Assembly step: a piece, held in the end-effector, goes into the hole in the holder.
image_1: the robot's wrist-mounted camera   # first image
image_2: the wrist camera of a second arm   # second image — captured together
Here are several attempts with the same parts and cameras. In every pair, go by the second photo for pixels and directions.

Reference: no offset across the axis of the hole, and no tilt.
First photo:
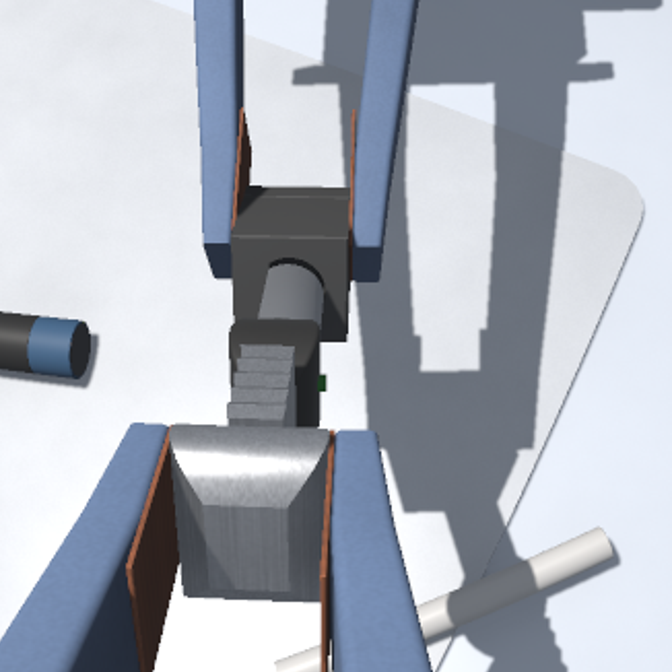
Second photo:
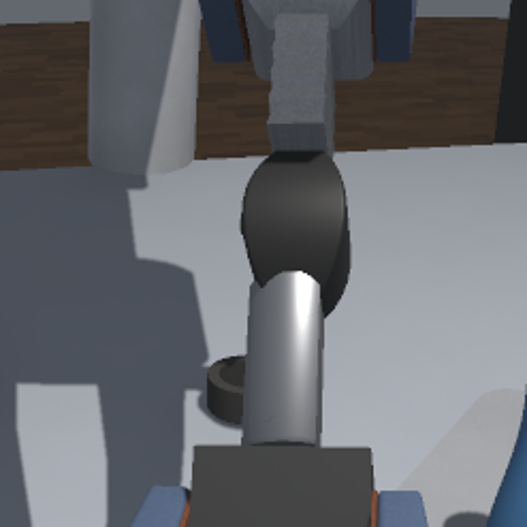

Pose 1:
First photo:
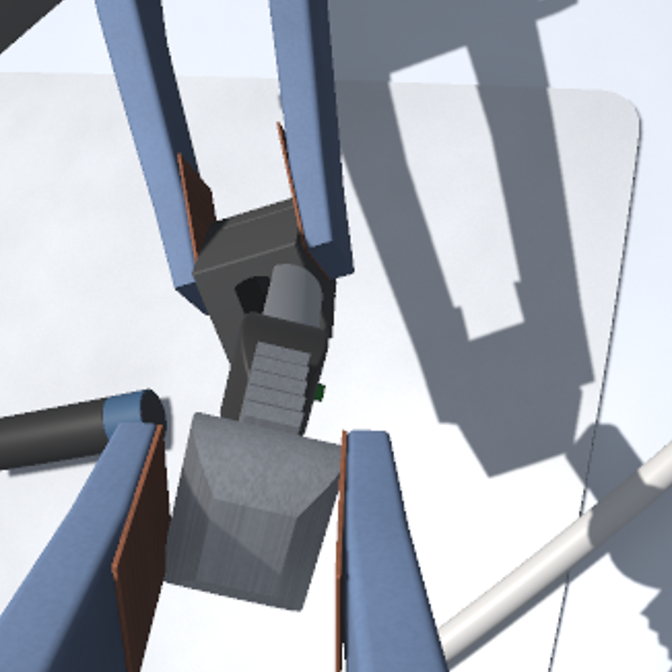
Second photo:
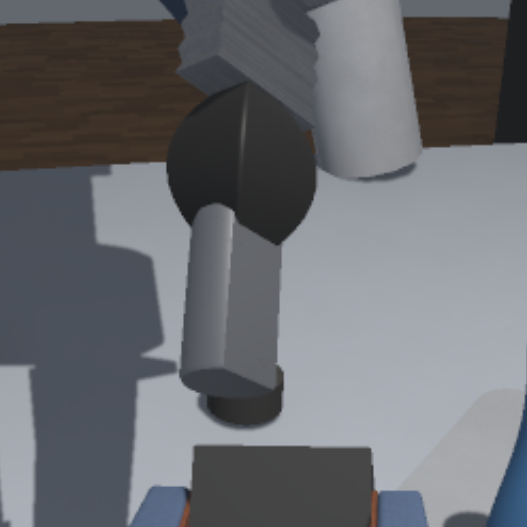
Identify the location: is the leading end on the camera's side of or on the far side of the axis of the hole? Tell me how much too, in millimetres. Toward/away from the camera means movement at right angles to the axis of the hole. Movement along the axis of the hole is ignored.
camera's side, 4 mm

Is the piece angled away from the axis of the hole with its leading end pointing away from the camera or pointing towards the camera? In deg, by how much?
0°
